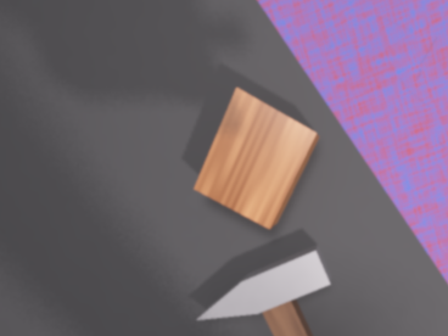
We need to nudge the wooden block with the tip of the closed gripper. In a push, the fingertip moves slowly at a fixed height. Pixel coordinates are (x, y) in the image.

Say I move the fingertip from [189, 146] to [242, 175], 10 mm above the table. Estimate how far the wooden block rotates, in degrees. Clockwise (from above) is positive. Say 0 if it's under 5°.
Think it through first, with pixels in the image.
In the image, it goes mostly right.
The center of mass is at [259, 161].
The push's line passes below the center of mass.
Pushing right, below the center of mass, turns it counterclockwise.
Answer: -34
